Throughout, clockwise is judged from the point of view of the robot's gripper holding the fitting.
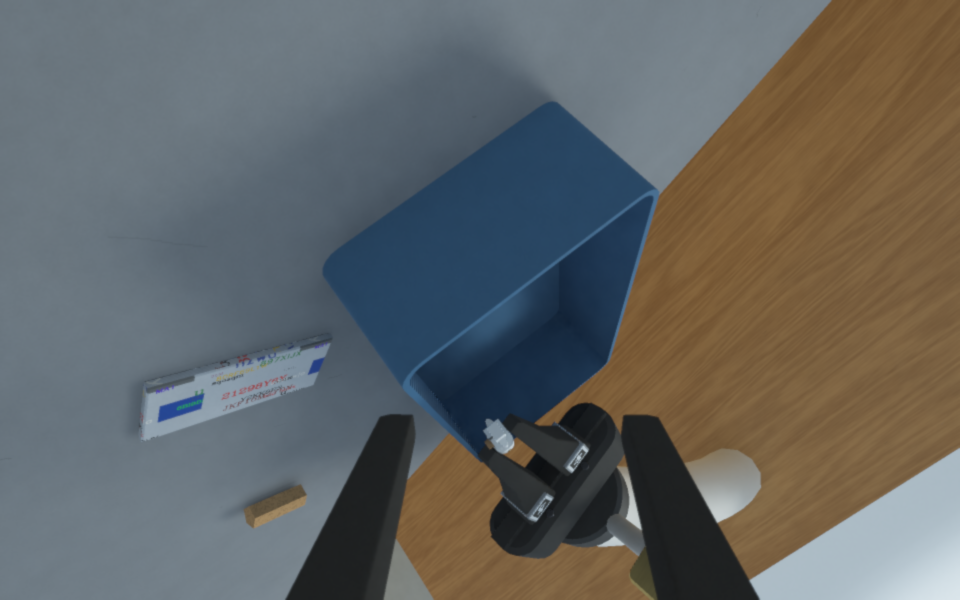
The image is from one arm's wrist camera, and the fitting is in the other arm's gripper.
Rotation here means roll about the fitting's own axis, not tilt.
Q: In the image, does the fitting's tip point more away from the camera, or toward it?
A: Toward

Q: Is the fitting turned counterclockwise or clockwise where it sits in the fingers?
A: Counterclockwise
